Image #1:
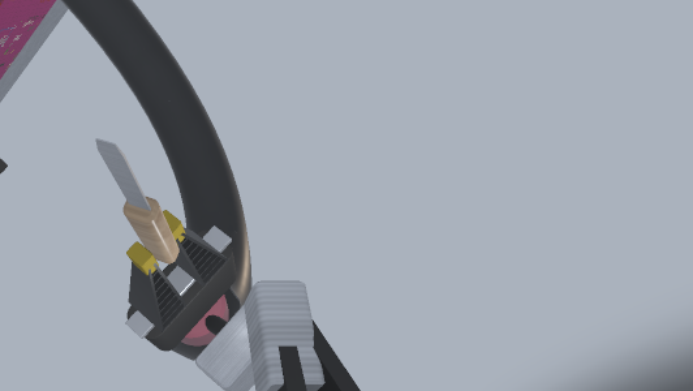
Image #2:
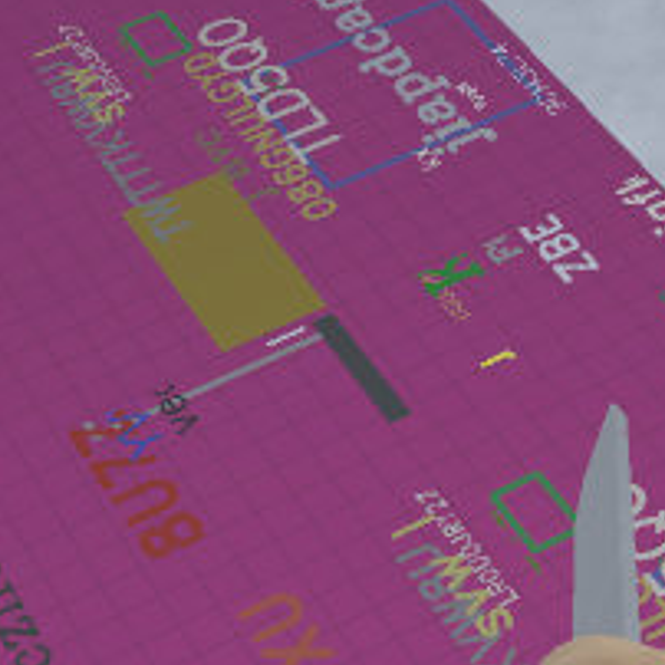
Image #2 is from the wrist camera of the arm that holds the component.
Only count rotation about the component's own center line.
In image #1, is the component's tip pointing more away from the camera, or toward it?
toward

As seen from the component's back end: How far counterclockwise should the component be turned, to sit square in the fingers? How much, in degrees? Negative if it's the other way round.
19.8
